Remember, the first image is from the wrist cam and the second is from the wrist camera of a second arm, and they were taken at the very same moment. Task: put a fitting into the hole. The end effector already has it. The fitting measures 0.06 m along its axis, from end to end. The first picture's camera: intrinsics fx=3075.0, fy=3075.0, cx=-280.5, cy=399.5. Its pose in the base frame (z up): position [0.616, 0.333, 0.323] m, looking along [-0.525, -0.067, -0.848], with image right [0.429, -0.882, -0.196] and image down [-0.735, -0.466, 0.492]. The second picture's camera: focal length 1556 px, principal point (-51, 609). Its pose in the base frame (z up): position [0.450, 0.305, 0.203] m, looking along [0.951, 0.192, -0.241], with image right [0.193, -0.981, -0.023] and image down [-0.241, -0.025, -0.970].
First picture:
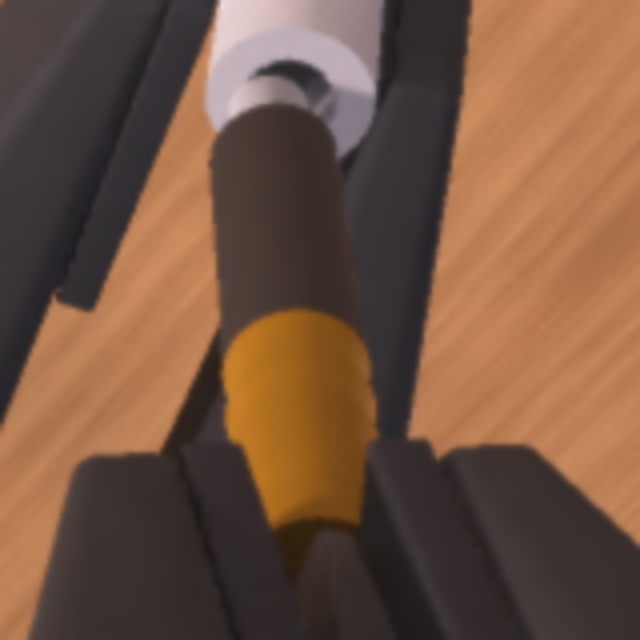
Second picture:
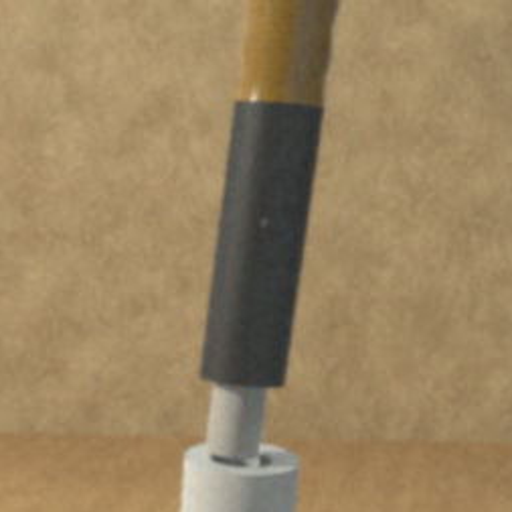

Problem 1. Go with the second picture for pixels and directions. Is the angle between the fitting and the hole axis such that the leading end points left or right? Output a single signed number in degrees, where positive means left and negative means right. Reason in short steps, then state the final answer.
Leading end at (231, 454)
20 mm back along its center line: (272, 157)
If it were straight, that would be at (254, 158)
The difference has a component of 17.7 px right
At about 15.41 px/mm, that's 17.7 / 15.41 = 1.1 mm
Its rear end leans asin(1.1 / 20) = 3° that way, so its leading end points left
Answer: 3

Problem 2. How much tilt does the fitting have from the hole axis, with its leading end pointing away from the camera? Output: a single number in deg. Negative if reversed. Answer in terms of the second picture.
-8
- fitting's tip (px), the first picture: (267, 109)
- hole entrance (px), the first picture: (289, 99)
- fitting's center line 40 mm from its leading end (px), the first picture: (322, 615)
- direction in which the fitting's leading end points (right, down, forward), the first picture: [0.10, -0.55, 0.83]
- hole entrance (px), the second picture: (242, 457)
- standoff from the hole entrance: 0.4 mm
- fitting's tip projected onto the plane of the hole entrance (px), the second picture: (231, 460)
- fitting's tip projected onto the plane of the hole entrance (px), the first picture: (268, 103)
